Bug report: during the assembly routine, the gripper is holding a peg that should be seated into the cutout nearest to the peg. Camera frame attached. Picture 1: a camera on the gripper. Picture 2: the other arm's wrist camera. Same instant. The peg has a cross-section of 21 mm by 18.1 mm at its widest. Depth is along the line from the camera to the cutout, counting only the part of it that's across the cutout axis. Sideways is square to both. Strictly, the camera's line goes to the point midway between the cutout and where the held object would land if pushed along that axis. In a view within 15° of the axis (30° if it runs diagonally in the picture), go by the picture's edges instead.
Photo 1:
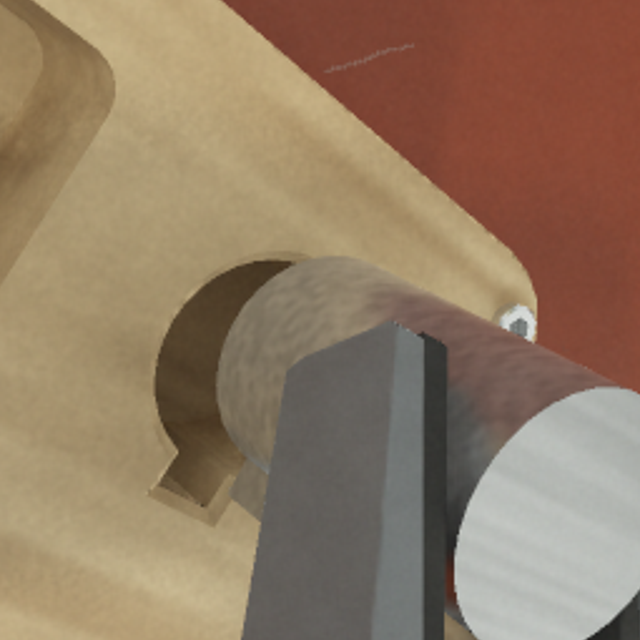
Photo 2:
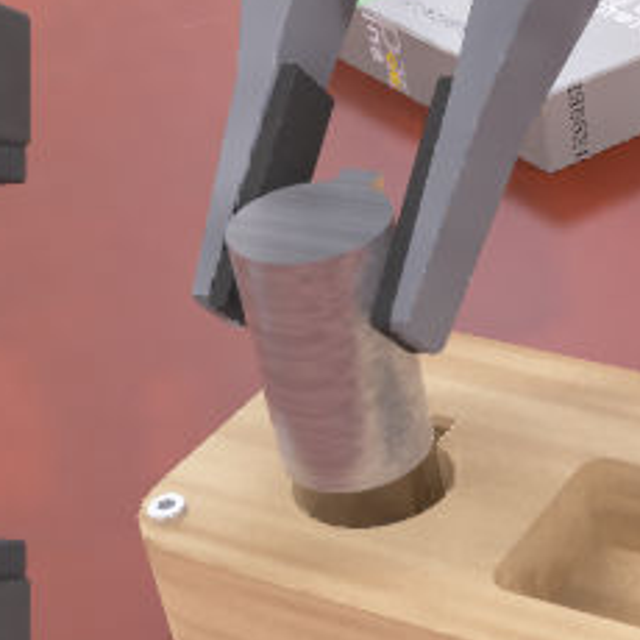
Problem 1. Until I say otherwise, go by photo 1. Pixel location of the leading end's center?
(323, 369)
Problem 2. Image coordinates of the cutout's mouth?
(267, 375)
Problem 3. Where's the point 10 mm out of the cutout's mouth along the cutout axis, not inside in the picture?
(330, 417)
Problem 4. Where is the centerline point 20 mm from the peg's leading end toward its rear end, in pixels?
(474, 464)
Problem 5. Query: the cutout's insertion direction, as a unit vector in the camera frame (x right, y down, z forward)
[-0.60, -0.38, 0.70]
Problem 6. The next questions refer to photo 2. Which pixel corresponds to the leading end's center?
(357, 445)
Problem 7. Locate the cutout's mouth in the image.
(377, 474)
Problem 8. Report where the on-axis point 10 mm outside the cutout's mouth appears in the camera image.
(363, 407)
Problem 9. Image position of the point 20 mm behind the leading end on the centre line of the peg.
(326, 301)
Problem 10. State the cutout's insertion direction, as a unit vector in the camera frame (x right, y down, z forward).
[0.07, 0.83, 0.56]
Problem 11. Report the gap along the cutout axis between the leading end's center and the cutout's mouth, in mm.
6.5
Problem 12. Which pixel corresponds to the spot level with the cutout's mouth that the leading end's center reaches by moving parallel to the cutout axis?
(366, 488)
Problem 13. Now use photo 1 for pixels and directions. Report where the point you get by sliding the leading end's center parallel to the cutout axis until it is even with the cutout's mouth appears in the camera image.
(282, 344)
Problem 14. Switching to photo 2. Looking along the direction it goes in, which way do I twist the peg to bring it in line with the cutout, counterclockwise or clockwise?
Twist it 5° clockwise.
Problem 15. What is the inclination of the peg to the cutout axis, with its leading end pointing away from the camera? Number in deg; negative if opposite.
0
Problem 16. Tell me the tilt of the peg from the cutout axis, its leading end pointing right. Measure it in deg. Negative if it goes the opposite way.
0
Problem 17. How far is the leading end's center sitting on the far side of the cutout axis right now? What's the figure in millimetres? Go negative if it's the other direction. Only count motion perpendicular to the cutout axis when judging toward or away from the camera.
-2.3
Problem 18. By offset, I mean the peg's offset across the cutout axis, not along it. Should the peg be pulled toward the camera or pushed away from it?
pushed
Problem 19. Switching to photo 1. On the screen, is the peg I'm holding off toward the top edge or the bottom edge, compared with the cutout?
top
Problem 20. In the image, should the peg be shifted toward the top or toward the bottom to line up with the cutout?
Toward the bottom
